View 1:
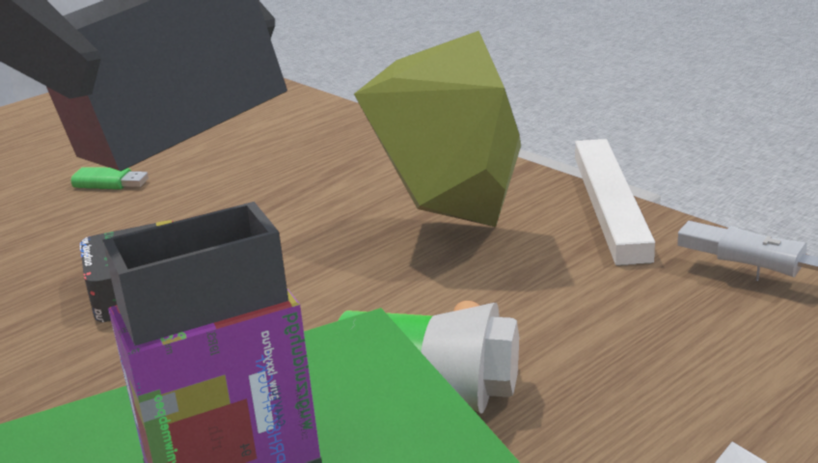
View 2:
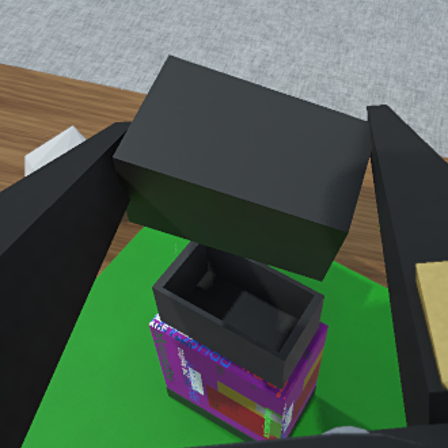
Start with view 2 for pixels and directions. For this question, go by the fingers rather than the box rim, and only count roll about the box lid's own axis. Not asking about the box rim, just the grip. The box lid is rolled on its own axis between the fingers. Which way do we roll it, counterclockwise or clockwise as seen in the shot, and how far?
Counterclockwise, 19°
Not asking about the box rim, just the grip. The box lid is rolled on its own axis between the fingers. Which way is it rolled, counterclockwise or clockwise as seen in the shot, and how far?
Clockwise, 19°
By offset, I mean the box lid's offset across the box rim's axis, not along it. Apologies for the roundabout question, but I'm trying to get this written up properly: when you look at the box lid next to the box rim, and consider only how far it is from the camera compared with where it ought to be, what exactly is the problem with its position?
It's too far from the camera
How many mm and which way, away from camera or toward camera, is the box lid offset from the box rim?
6 mm away from the camera.
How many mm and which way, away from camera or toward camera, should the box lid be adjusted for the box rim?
6 mm toward the camera.
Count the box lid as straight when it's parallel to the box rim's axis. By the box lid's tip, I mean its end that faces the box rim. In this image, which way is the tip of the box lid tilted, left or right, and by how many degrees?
Left, 3 degrees
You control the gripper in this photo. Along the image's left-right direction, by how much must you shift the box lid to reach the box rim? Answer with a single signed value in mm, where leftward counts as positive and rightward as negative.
+2 mm
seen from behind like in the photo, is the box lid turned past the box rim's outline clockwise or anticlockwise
anticlockwise
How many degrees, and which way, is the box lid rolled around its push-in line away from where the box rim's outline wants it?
14° counterclockwise.
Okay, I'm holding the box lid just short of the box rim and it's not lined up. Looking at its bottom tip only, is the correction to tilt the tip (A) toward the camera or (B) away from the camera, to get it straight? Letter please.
A
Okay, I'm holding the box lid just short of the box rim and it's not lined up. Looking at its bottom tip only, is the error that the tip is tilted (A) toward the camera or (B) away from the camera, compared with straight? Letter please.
B
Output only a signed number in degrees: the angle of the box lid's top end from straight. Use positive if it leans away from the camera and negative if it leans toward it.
-11
